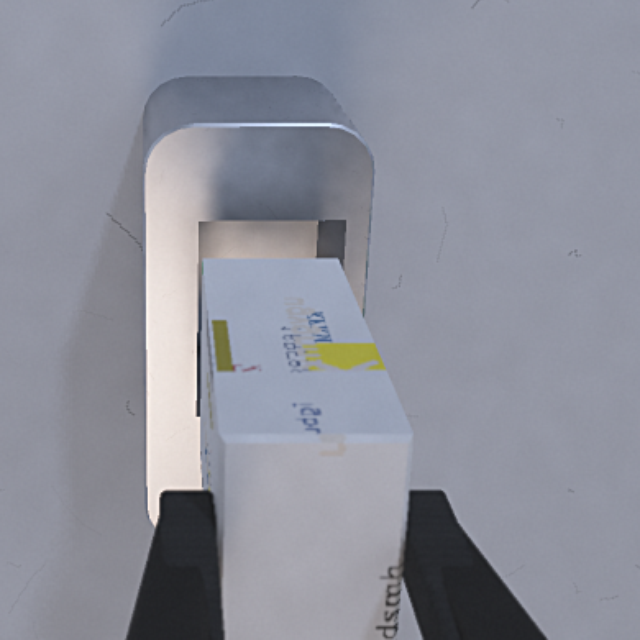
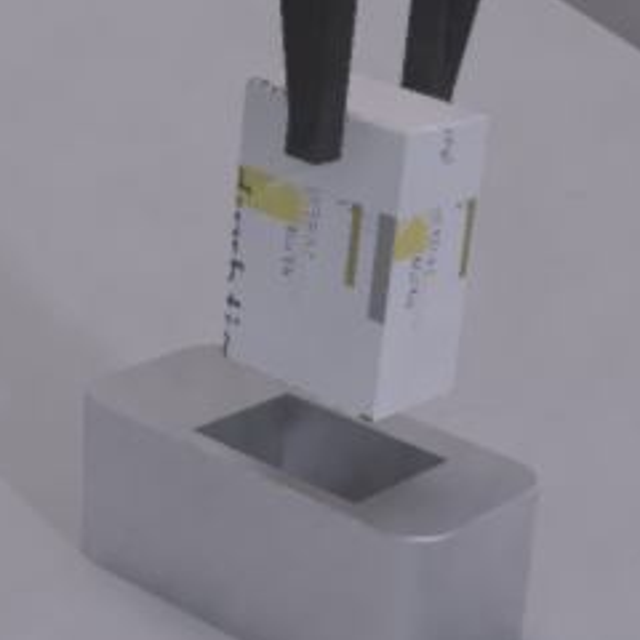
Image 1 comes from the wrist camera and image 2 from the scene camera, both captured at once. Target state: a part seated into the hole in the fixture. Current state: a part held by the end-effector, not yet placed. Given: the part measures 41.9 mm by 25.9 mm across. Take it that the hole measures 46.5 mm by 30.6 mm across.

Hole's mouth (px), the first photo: (268, 321)
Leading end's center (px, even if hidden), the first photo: (266, 355)
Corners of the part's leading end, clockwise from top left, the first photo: (206, 261), (332, 261), (323, 443), (204, 443)
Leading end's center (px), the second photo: (336, 375)
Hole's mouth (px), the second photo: (319, 445)
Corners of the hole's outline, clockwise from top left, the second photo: (190, 429), (288, 392), (449, 460), (355, 504)
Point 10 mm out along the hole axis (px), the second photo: (322, 402)
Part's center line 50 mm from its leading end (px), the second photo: (361, 148)
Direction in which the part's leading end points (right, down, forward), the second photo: [-0.13, 0.93, 0.34]
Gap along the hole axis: 16 mm
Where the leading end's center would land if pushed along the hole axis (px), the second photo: (330, 443)
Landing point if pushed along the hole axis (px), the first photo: (257, 317)

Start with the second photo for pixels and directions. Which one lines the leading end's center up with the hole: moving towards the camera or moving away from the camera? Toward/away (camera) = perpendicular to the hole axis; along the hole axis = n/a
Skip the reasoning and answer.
Towards

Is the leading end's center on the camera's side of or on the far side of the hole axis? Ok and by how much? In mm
Far side, 1 mm

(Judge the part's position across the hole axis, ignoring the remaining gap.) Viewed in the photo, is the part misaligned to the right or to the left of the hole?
Right

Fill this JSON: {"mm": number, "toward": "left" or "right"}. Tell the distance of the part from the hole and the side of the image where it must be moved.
{"mm": 2, "toward": "left"}
